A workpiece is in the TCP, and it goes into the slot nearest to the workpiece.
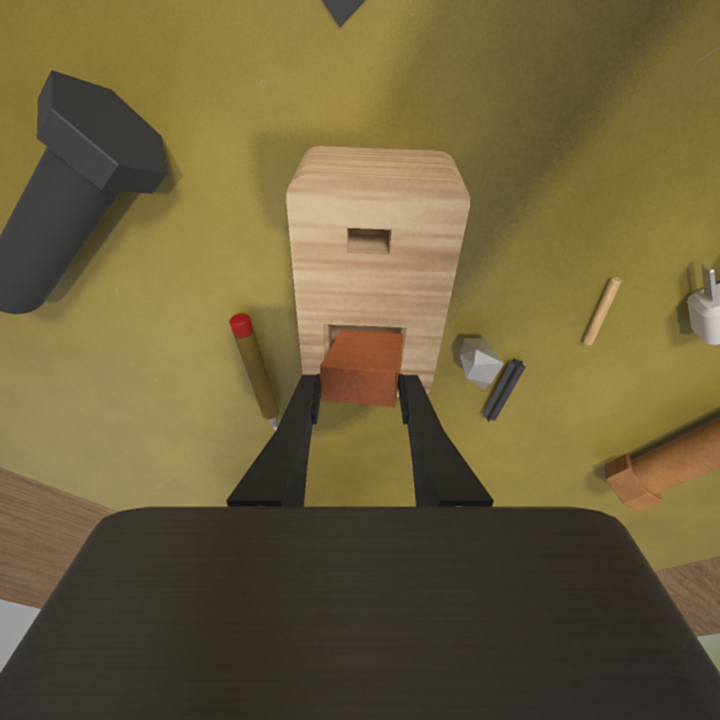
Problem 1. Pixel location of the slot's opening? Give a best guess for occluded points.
(363, 346)
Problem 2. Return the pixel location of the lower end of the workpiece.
(371, 346)
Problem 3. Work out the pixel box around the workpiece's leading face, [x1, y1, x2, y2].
[342, 330, 402, 362]
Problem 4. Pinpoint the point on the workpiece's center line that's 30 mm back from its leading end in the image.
(360, 377)
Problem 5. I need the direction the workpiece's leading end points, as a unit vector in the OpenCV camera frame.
[0.16, -0.39, 0.91]
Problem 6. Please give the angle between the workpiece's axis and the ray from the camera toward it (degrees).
22°
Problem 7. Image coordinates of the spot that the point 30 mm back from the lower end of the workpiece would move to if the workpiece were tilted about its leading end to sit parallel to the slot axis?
(370, 400)
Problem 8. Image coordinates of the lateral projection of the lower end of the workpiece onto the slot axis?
(363, 355)
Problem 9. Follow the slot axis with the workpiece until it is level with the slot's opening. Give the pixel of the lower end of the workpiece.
(372, 338)
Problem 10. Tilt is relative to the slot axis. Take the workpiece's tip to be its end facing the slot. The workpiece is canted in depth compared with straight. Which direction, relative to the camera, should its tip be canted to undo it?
Toward the camera
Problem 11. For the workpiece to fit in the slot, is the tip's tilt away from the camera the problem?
Yes
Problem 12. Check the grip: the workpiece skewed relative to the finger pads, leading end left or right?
Right
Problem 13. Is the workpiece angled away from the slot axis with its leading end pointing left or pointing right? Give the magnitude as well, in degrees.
Right, 7°
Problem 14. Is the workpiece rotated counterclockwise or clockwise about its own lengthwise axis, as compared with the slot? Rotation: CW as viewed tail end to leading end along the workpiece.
Counterclockwise
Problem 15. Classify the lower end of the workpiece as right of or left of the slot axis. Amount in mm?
Right, 3 mm
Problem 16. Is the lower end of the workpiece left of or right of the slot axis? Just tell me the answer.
Right
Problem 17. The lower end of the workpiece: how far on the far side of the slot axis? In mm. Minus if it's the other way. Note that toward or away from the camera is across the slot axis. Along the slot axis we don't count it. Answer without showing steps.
-5
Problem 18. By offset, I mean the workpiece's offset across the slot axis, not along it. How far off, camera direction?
5 mm too close to the camera.
